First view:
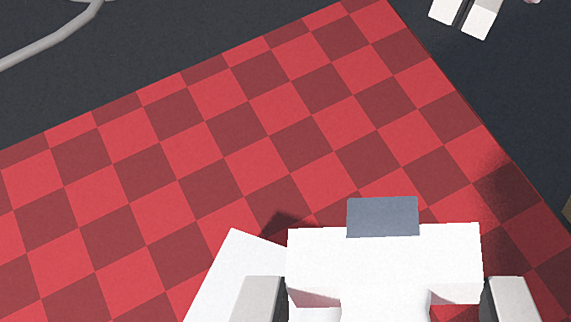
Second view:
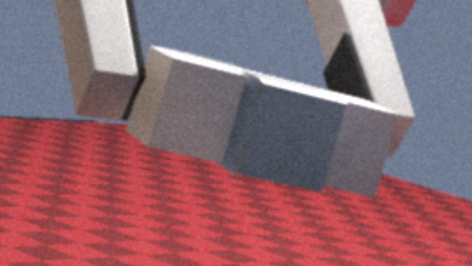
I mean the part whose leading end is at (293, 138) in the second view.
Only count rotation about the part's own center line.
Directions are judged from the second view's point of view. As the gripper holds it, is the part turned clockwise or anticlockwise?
clockwise
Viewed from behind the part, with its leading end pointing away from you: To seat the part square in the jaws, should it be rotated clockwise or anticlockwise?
clockwise
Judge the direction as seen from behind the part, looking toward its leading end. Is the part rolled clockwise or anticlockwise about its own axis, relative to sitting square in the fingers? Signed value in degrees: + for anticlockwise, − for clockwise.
5
